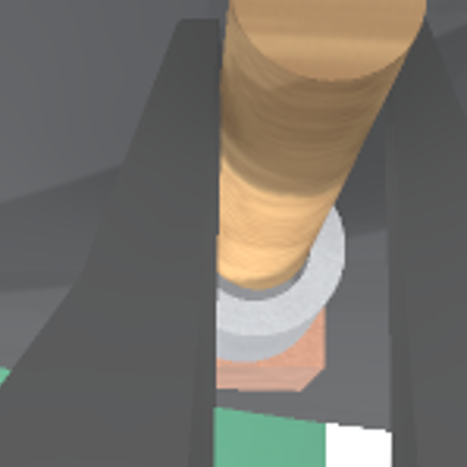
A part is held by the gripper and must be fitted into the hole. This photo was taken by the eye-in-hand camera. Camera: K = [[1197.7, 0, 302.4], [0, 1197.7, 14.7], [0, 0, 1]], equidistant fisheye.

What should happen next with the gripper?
It's lined up and straight, so guide it straight in.
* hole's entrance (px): (254, 245)
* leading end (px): (257, 237)
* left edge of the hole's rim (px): (197, 243)
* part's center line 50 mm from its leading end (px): (281, 153)
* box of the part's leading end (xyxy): [204, 187, 309, 289]
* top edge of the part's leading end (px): (257, 187)
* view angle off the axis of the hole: 13°
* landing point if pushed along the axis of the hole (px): (254, 246)
